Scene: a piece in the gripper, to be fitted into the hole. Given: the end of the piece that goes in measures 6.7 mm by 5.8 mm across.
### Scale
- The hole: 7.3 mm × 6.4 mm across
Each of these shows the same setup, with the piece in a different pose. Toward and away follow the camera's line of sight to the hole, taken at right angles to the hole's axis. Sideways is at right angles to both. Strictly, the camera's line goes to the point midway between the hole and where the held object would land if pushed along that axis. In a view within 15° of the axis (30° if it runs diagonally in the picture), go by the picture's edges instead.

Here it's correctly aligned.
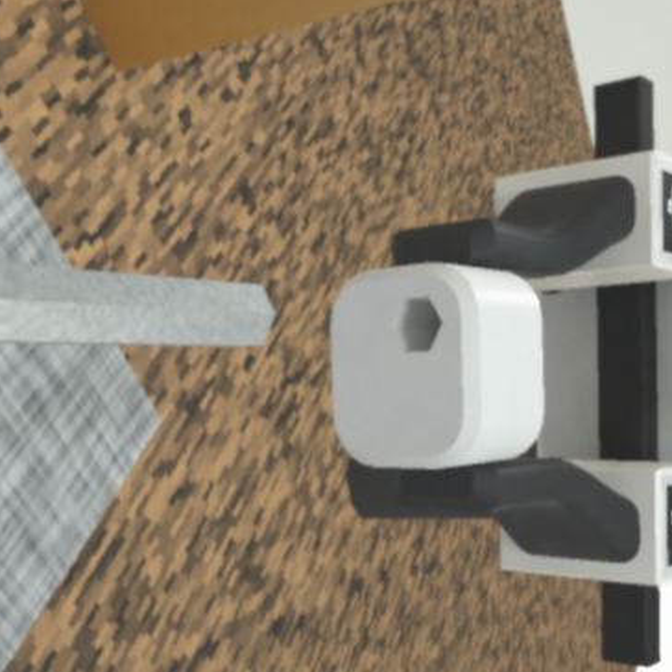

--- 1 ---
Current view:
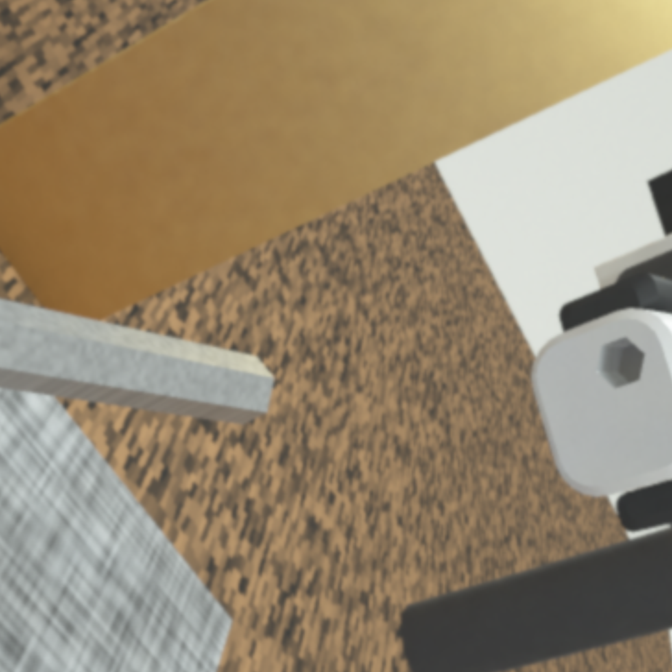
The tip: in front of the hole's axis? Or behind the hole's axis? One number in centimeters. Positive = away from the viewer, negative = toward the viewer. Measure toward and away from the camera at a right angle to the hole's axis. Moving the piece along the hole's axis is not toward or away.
1.1

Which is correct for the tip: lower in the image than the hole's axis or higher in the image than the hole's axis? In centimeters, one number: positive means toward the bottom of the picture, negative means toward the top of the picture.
0.4

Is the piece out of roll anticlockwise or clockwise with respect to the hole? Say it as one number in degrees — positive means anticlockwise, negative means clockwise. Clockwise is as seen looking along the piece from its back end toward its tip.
3

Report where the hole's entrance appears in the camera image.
(620, 362)

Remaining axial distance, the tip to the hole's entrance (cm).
6.3 cm

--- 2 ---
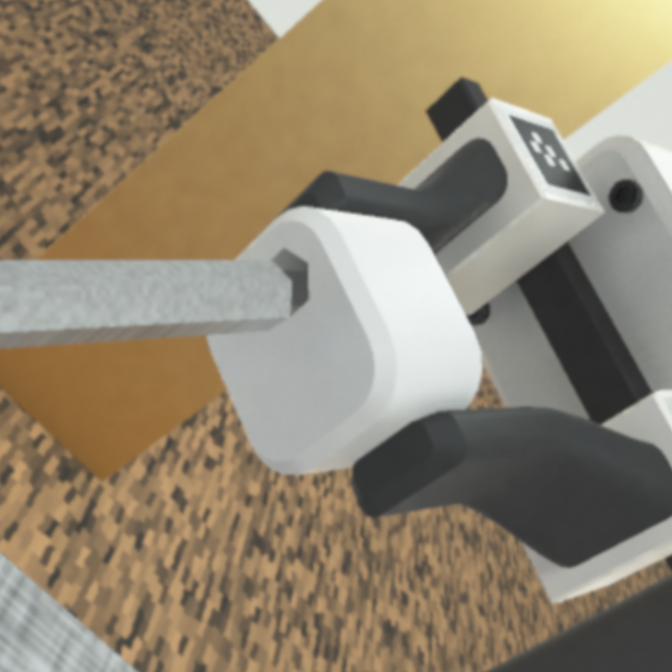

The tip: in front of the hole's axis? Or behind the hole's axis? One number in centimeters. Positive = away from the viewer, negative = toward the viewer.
-0.3

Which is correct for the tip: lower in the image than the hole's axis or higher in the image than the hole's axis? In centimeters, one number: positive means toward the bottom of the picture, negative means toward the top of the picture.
0.1

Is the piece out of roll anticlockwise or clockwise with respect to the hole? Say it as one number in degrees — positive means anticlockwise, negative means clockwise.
-10

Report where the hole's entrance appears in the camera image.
(285, 283)

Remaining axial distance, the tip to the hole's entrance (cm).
0.5 cm

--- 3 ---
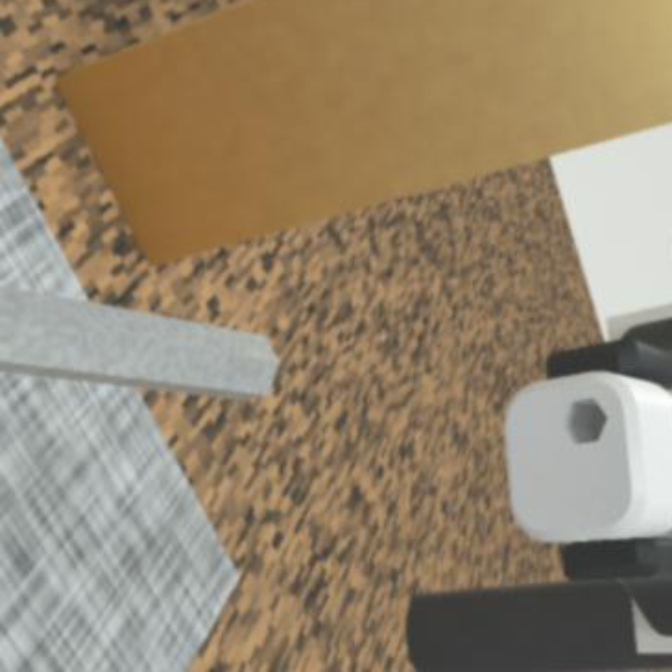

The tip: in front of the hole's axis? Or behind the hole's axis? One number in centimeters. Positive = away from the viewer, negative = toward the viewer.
0.0

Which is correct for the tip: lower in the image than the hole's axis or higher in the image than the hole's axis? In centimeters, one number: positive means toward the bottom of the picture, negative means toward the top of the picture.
0.0

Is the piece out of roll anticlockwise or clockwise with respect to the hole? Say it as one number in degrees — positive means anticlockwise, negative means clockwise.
0

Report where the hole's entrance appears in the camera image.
(584, 421)

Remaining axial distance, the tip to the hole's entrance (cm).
6.7 cm

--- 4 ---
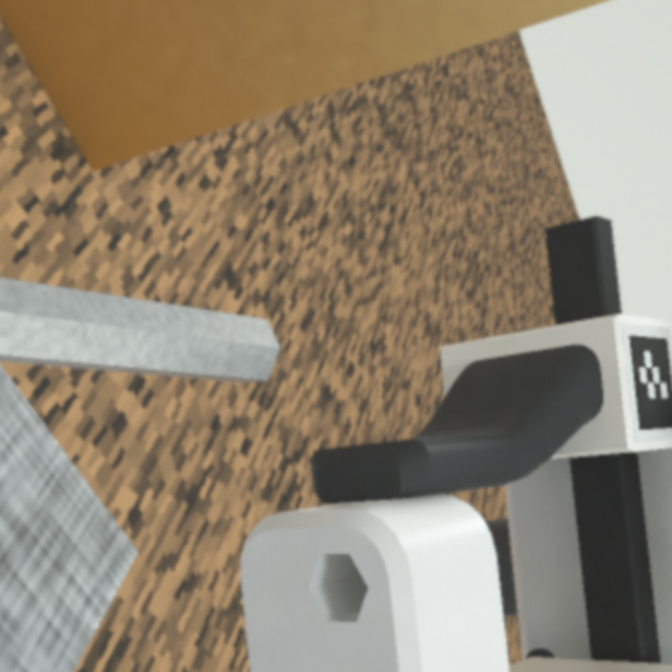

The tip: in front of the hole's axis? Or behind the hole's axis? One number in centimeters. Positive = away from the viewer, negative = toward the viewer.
0.5

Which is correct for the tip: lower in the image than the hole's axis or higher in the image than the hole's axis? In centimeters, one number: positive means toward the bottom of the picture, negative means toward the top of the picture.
-2.3

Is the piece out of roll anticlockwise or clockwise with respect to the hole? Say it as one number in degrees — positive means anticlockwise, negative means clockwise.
-3

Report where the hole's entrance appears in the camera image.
(337, 587)

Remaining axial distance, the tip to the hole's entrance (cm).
0.2 cm

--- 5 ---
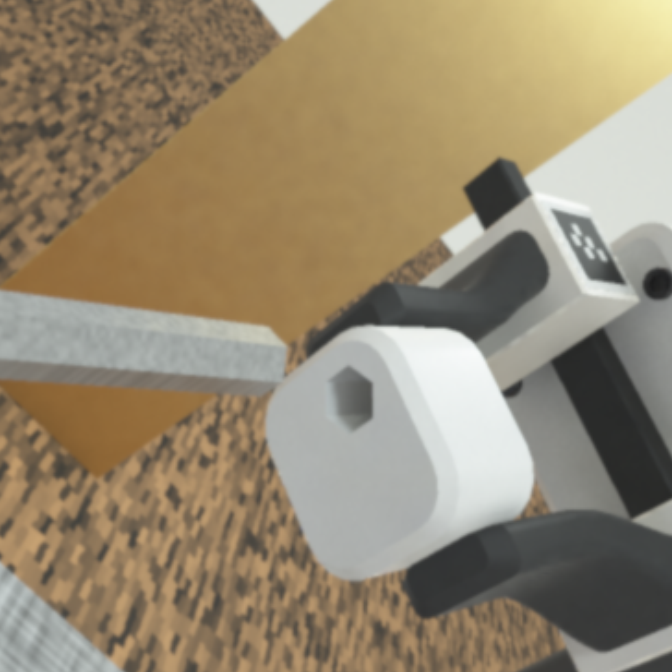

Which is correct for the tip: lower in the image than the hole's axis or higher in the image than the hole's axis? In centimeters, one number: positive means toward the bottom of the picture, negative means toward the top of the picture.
-0.4

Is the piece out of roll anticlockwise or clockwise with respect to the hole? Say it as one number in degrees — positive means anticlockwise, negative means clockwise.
-6

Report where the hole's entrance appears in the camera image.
(348, 399)

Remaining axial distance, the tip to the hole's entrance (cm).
1.2 cm

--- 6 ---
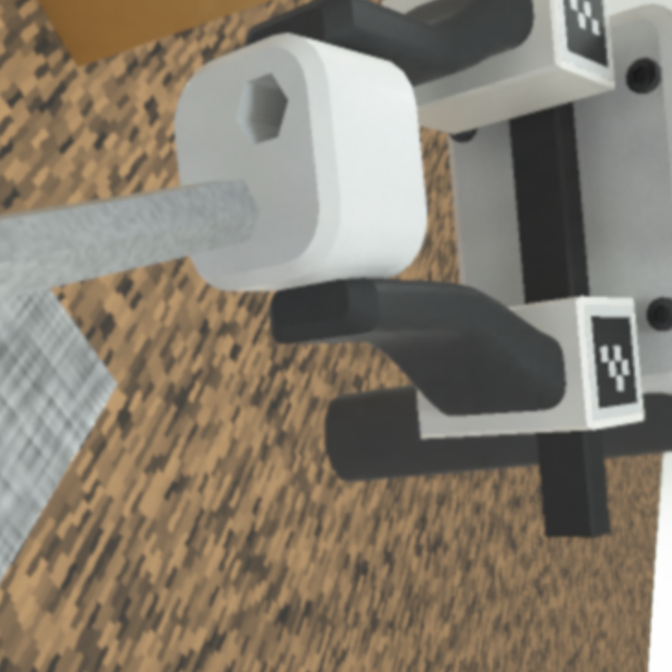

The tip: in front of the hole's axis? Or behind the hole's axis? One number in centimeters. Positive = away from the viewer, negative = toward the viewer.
-0.3

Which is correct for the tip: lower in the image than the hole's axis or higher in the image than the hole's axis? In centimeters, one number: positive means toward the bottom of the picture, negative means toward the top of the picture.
1.0

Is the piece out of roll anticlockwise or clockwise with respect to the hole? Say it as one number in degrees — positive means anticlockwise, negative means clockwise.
-12

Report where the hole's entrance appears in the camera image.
(261, 109)

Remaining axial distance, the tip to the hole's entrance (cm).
0.5 cm

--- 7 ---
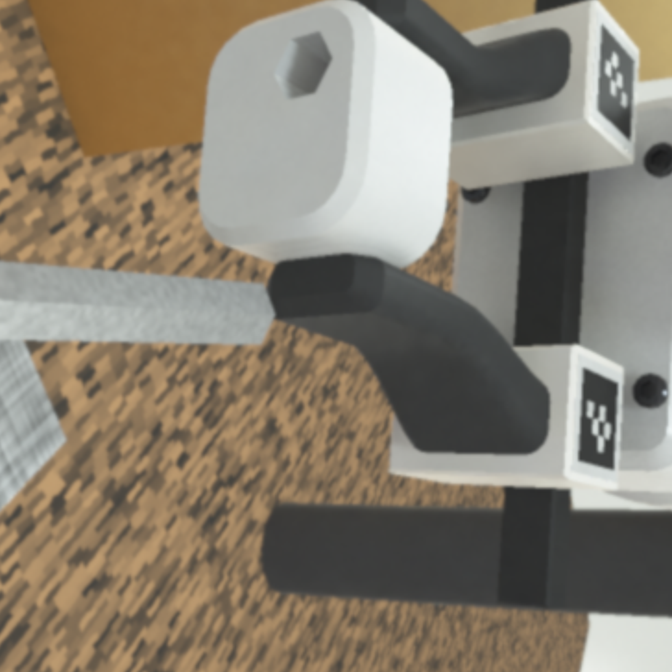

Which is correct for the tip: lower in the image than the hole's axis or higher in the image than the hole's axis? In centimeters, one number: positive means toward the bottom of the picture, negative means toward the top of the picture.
2.4

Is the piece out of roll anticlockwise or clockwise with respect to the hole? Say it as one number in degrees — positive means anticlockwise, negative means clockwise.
-6

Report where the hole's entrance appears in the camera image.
(302, 65)

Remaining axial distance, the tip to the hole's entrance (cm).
0.1 cm
